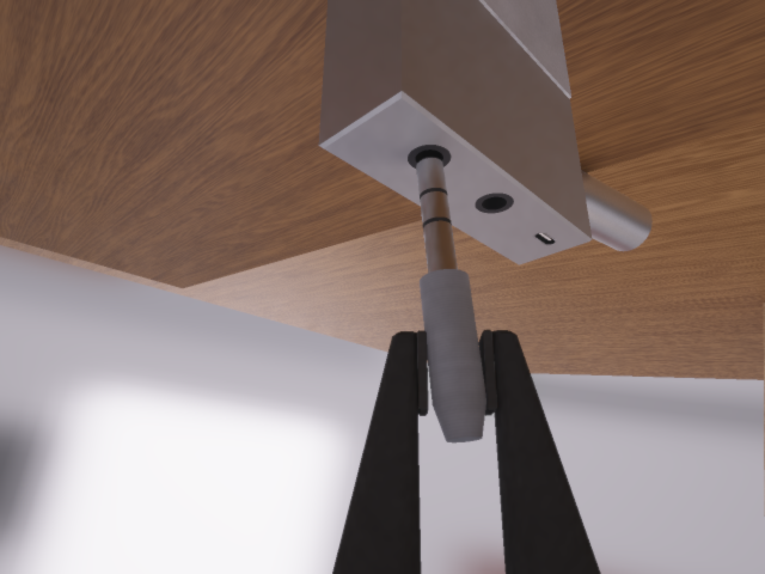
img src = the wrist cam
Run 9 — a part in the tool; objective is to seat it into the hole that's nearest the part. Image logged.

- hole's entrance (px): (429, 158)
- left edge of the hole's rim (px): (415, 158)
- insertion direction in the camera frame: [0.01, -0.92, 0.39]
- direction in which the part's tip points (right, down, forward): [-0.07, -0.91, 0.40]
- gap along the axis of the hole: 1.3 mm

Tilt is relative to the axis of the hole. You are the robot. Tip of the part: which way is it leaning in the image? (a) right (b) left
b
